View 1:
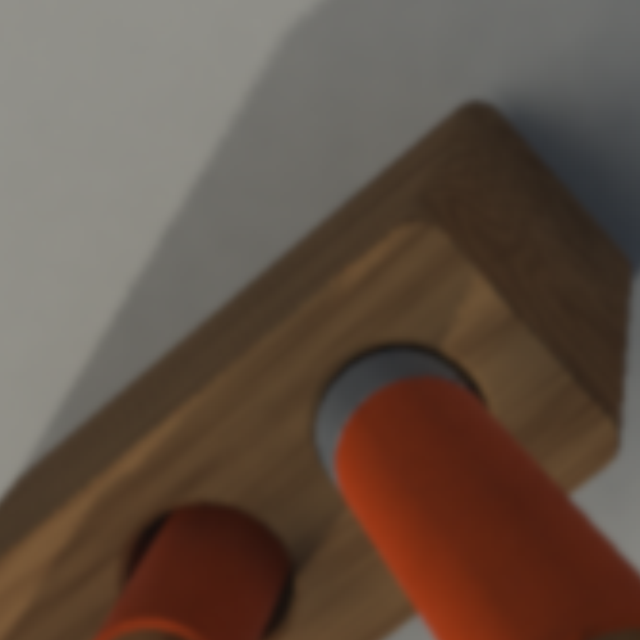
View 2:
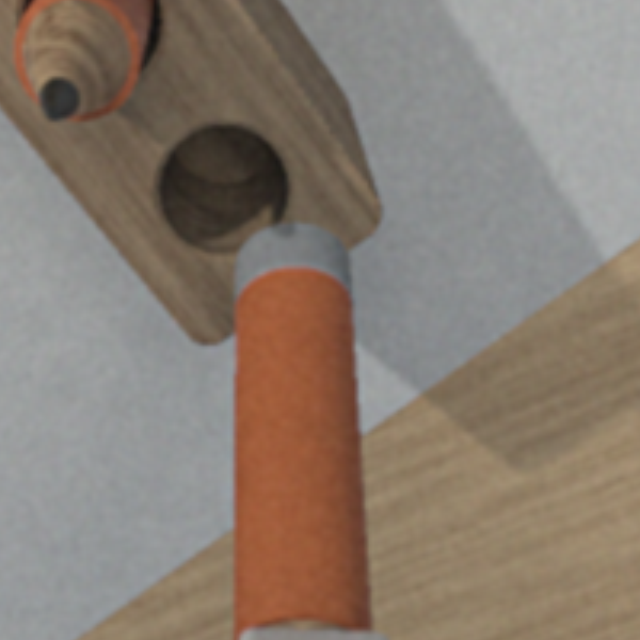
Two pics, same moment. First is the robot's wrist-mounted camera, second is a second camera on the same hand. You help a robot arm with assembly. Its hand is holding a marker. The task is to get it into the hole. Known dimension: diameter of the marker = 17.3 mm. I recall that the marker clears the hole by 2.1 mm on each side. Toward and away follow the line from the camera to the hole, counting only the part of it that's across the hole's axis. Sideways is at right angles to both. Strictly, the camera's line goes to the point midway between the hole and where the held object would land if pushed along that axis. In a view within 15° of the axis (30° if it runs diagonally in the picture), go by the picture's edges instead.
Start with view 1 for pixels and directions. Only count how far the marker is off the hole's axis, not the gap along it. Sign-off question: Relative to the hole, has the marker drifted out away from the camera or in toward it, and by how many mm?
In toward the camera, 11 mm
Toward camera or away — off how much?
11 mm toward the camera.
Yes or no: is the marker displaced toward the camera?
Yes
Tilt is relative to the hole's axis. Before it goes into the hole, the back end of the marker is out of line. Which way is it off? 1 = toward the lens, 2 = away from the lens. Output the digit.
1
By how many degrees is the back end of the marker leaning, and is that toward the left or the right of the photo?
21°, toward the right.
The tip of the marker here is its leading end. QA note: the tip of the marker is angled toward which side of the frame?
Left
